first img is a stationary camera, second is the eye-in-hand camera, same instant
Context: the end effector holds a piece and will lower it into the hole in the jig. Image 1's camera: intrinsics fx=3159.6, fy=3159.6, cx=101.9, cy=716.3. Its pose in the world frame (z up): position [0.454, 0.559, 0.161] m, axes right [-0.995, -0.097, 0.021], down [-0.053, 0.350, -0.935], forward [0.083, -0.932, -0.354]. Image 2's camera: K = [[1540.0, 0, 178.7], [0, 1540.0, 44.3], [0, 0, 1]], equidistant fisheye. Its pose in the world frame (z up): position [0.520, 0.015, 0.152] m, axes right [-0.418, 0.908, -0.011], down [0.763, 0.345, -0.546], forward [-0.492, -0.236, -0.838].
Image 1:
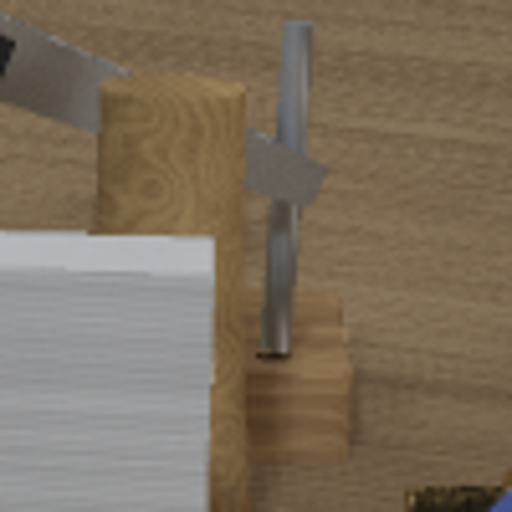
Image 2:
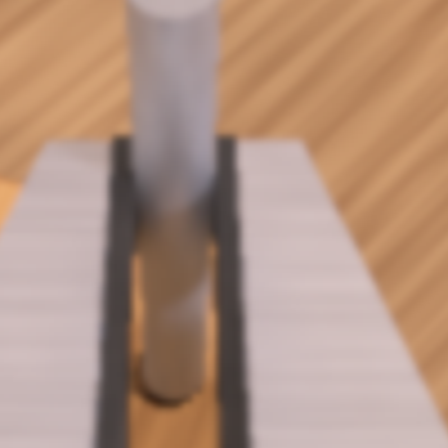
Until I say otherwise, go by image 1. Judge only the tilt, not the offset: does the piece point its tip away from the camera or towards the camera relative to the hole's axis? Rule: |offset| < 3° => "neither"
neither
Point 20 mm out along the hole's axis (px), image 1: [278, 249]
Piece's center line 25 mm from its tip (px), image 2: [174, 246]
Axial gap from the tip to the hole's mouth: 1.6 mm
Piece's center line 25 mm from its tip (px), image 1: [285, 214]
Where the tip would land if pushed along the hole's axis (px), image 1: [274, 357]
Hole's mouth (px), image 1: [274, 356]
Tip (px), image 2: [175, 371]
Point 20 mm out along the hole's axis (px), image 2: [163, 287]
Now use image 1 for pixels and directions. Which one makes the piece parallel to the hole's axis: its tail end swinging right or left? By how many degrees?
2° left
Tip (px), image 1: [275, 348]
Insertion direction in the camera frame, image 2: [0.01, 0.55, 0.84]
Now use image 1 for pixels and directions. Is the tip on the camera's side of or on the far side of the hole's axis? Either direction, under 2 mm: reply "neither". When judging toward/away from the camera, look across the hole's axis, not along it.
neither
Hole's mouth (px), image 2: [167, 374]
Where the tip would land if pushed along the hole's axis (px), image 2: [175, 377]
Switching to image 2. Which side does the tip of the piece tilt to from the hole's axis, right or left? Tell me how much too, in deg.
1° left
